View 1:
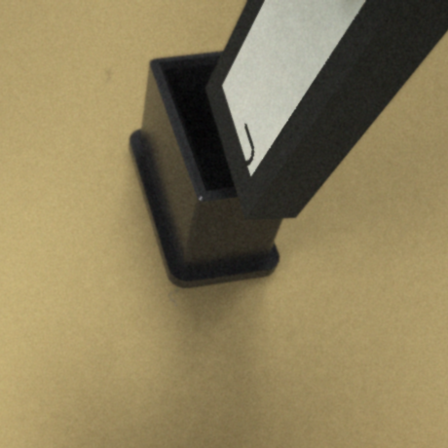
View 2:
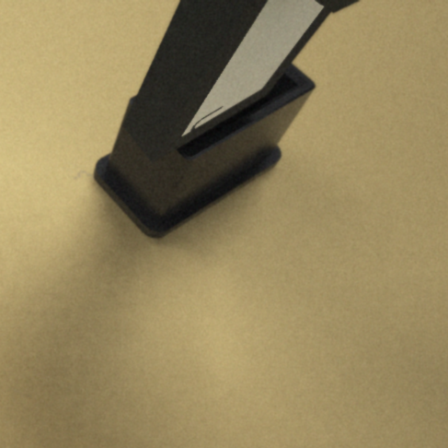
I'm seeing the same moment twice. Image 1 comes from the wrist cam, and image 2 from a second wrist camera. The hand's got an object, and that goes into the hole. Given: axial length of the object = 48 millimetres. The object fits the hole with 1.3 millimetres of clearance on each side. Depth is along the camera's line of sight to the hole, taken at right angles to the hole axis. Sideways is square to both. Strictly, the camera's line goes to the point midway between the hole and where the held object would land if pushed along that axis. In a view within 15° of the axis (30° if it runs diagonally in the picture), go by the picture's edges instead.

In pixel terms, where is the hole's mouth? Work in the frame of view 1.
[218, 117]
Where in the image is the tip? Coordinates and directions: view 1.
[248, 150]
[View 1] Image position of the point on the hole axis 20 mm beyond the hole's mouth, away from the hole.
[245, 8]
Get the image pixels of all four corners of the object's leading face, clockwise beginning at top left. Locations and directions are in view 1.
[205, 88], [251, 89], [295, 218], [244, 220]
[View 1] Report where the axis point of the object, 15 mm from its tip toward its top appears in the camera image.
[292, 79]
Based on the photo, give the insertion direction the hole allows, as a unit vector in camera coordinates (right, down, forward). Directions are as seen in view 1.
[-0.01, 0.55, 0.84]
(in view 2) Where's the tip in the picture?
[195, 110]
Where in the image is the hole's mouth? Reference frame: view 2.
[225, 91]
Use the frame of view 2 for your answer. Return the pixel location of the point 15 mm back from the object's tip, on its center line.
[231, 53]
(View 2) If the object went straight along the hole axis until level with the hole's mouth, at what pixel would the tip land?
[191, 118]
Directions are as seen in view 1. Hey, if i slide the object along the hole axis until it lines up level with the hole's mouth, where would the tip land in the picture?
[245, 160]
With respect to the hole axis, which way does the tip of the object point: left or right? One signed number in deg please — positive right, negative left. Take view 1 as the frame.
-10.4
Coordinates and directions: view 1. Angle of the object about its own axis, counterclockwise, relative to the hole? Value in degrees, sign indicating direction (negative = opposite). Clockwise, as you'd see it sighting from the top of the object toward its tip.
-1.2
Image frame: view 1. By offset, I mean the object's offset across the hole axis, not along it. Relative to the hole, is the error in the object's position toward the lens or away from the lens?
Toward the lens
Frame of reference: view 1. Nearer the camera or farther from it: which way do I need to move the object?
Farther from it.
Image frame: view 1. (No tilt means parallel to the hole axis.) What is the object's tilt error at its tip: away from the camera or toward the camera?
The tip is off by 1.9° away from the camera.
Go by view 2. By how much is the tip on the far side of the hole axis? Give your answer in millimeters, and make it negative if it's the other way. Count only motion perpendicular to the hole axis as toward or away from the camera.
-9.0
